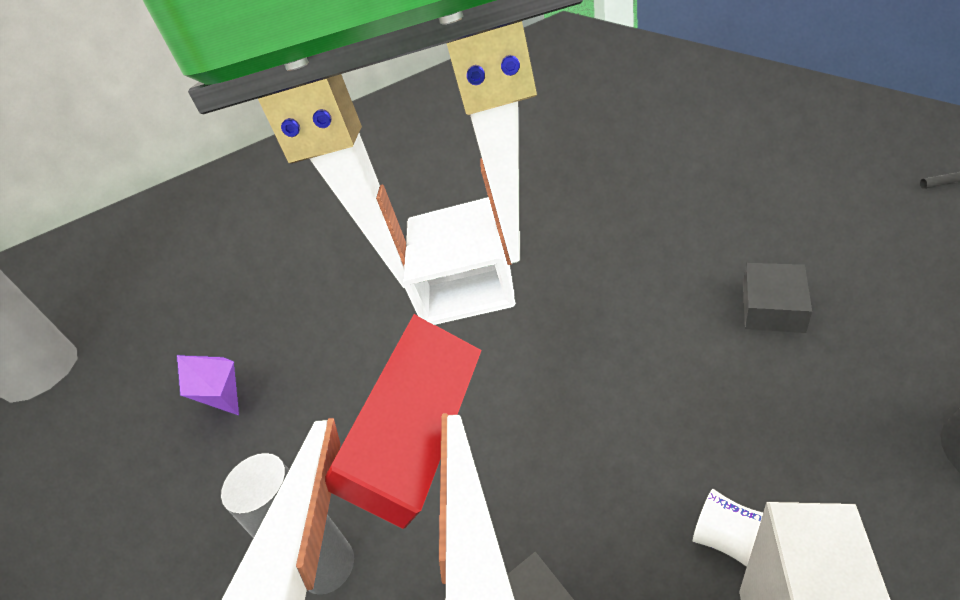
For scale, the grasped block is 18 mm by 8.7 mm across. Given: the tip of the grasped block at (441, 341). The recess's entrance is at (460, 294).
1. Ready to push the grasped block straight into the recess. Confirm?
Not yet. Swing the grasped block's tail end 17.9 degrees right and 2.9 degrees away from the camera, pivoting on its tip. Roll it 39.9 degrees counterclockwise, as seen from its tail end. Move the grasped block 5.1 mm right and 3.5 mm away from the camera. Then push it straight in.
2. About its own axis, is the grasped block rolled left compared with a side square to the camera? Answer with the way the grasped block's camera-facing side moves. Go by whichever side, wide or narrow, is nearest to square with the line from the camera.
no
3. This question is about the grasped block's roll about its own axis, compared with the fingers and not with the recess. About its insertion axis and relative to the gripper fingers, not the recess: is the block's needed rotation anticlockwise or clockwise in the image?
anticlockwise
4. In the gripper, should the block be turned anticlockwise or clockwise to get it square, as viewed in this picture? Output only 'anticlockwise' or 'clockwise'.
anticlockwise
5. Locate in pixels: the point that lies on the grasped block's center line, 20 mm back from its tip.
(413, 403)
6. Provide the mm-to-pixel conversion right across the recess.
3.7
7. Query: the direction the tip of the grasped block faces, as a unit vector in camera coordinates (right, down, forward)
[0.25, -0.61, 0.75]
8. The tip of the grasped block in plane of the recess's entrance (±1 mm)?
no
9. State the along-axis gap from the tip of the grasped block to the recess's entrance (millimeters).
21.1
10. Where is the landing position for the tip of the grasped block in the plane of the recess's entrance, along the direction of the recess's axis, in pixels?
(441, 284)
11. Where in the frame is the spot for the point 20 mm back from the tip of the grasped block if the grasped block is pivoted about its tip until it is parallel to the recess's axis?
(442, 408)
